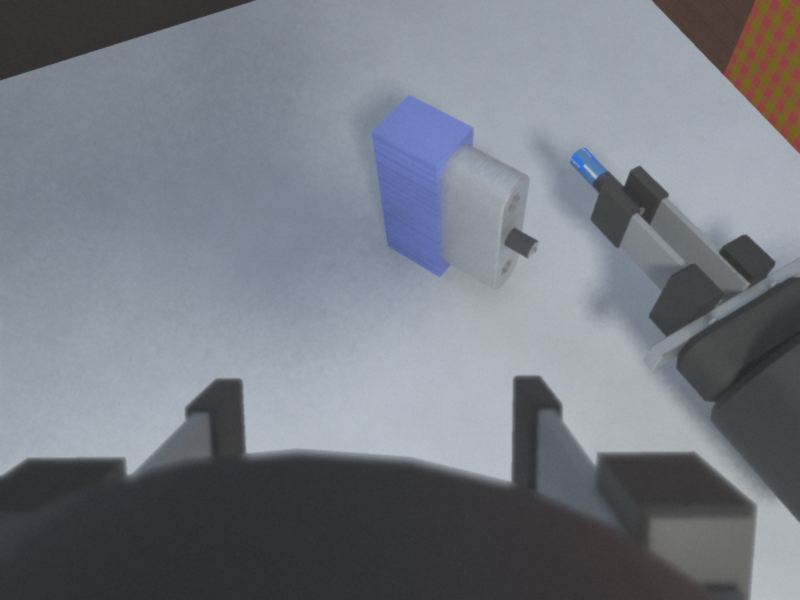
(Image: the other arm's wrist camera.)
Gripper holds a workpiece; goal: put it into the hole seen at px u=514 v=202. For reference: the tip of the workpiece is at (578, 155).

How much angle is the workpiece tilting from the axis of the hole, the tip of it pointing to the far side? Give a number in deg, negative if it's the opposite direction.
13
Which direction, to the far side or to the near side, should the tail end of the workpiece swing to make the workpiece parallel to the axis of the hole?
far side
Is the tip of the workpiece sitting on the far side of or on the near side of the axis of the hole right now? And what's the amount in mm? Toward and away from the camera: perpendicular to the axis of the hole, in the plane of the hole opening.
27.3 mm to the far side
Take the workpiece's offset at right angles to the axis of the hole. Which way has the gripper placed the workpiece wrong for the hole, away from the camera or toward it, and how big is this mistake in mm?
Away from the camera, 27.3 mm.
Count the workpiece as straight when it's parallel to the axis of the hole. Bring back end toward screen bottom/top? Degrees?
Toward screen top, 17°
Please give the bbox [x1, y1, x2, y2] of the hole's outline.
[508, 192, 520, 213]
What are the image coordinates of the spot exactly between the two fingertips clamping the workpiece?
(614, 193)
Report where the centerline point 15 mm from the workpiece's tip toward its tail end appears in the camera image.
(597, 175)
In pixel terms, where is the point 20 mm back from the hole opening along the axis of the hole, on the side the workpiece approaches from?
(550, 222)
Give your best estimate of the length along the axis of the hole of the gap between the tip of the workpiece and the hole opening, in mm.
9.2
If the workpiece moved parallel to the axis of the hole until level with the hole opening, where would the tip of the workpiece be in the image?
(561, 147)
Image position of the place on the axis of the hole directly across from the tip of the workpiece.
(530, 211)
